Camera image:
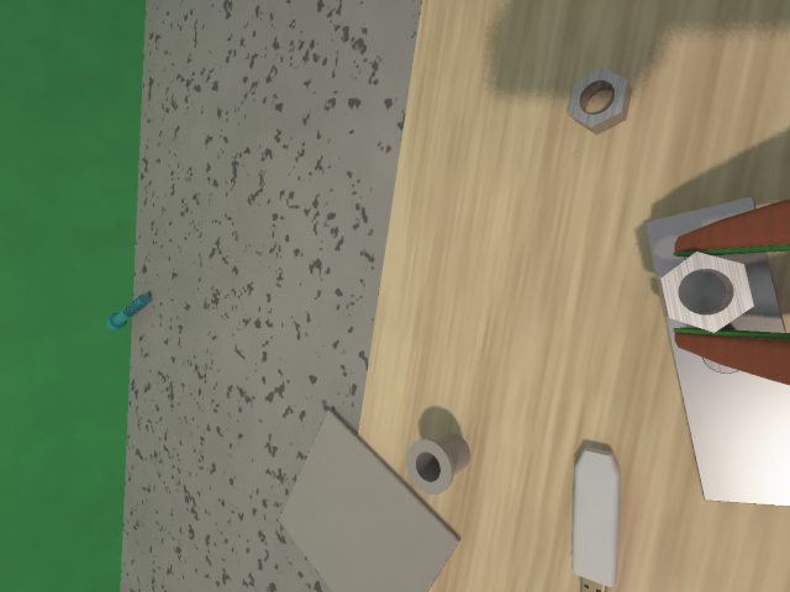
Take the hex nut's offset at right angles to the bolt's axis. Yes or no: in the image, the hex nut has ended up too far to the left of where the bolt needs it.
Yes
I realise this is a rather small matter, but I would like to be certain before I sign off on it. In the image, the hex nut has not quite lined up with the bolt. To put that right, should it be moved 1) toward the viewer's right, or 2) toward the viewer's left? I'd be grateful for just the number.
1
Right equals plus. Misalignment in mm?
-4.7 mm
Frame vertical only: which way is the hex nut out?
Toward the top
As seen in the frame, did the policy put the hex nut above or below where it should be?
Above
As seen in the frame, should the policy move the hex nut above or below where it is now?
Below
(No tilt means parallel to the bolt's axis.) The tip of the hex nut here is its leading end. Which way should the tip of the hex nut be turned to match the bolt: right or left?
Right
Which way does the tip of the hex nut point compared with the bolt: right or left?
Left
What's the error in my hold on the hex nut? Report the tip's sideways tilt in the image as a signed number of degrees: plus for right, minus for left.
-10°
